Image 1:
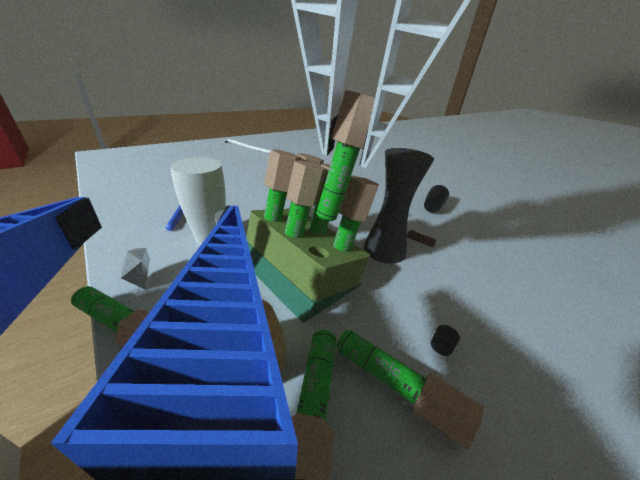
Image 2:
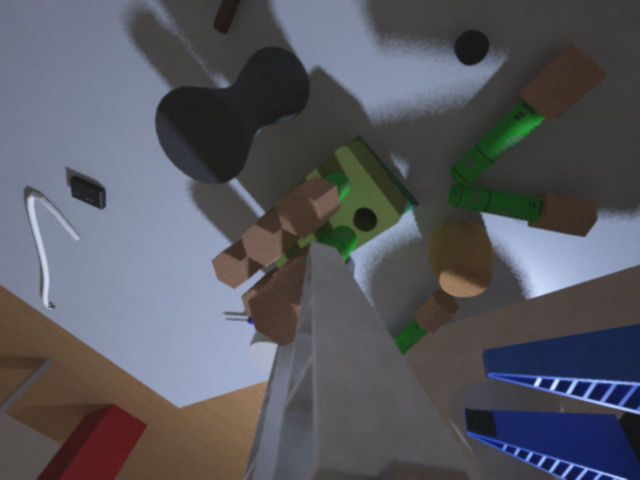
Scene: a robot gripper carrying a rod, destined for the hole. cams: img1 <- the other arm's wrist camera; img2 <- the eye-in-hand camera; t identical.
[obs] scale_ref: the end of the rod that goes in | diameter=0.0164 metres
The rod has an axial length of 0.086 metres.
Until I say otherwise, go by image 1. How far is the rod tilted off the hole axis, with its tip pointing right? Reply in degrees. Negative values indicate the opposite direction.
-1

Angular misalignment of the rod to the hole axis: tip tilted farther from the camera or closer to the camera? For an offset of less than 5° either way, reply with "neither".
neither

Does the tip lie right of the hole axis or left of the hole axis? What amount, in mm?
2.4 mm left

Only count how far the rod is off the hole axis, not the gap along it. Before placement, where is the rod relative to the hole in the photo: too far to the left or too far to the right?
It's too far to the left.

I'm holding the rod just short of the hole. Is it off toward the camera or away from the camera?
It's off away from the camera.

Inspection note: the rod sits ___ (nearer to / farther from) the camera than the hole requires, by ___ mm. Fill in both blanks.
Farther from, 4.0 mm
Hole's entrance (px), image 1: [318, 251]
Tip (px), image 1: [325, 217]
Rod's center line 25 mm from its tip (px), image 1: [335, 186]
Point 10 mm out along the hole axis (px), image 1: [322, 240]
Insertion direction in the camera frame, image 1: [-0.26, 0.88, 0.40]
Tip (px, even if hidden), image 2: [344, 237]
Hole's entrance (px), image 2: [364, 219]
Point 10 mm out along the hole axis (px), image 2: [360, 225]
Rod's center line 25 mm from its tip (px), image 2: [330, 254]
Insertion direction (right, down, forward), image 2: [0.39, -0.39, 0.83]
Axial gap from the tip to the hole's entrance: 27.8 mm
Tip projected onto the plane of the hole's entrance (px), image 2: [358, 221]
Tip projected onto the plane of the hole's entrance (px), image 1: [316, 248]

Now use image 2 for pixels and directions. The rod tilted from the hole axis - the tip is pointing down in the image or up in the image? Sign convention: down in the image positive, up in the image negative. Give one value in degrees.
+1
